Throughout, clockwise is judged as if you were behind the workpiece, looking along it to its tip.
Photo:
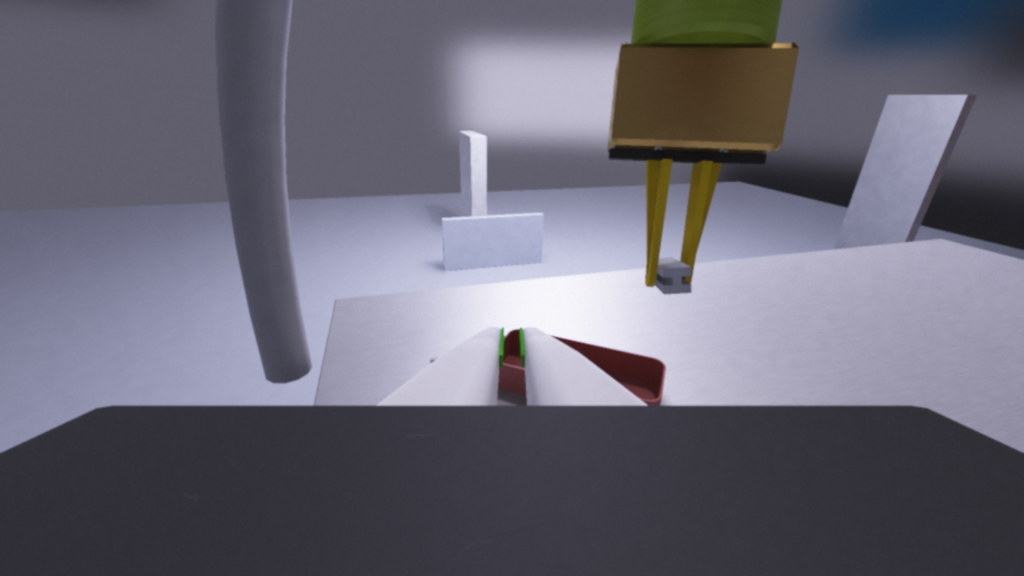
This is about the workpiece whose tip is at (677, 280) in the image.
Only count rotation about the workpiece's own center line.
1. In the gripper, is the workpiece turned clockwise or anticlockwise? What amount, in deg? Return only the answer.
Clockwise, 9 degrees
